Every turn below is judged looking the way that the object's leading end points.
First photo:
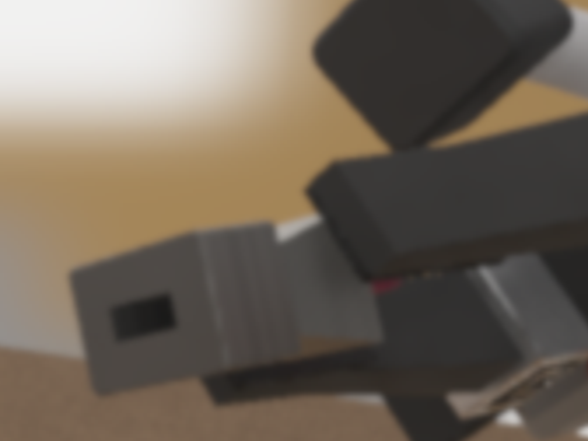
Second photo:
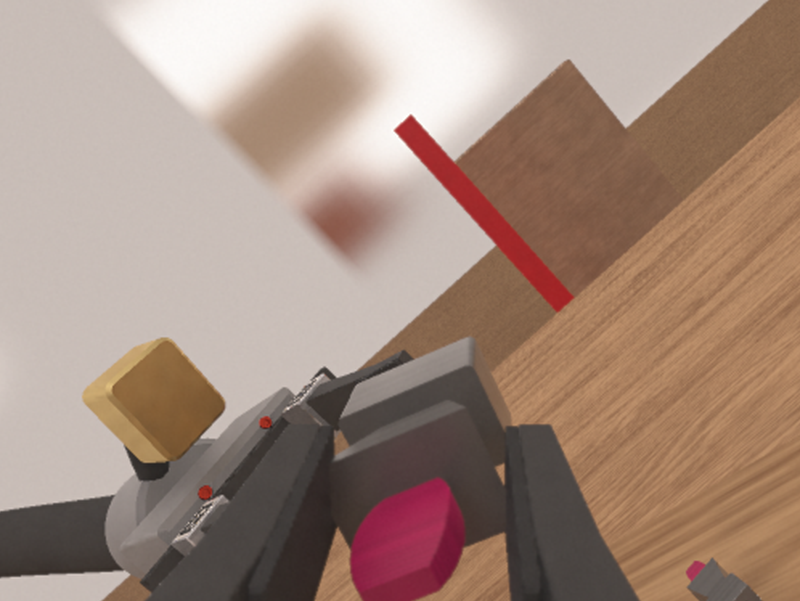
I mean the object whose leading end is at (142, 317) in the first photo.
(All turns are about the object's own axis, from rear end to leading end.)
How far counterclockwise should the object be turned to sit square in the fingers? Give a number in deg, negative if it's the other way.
-24

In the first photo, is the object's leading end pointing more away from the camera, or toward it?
toward

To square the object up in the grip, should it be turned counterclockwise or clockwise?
clockwise
